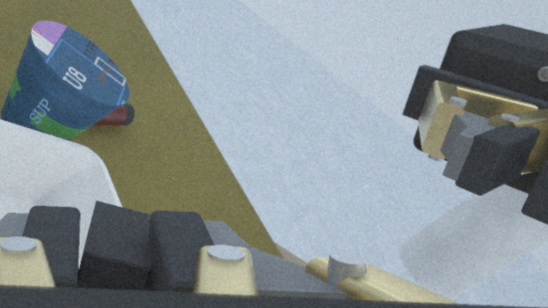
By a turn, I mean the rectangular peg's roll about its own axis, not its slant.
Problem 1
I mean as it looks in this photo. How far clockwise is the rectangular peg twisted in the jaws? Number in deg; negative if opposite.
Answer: 12

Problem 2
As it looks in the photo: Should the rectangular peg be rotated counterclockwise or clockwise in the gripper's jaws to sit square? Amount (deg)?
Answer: counterclockwise, 12°
